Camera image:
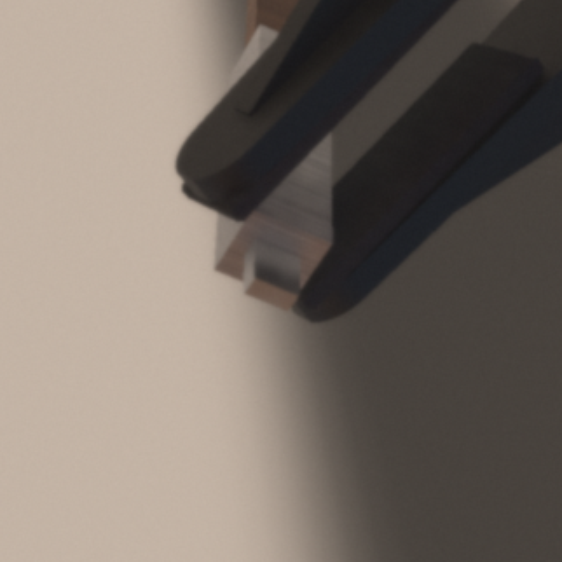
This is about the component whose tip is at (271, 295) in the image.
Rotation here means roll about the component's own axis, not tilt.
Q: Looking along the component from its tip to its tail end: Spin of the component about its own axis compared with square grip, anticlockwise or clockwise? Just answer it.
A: anticlockwise

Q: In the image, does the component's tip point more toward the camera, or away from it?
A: toward
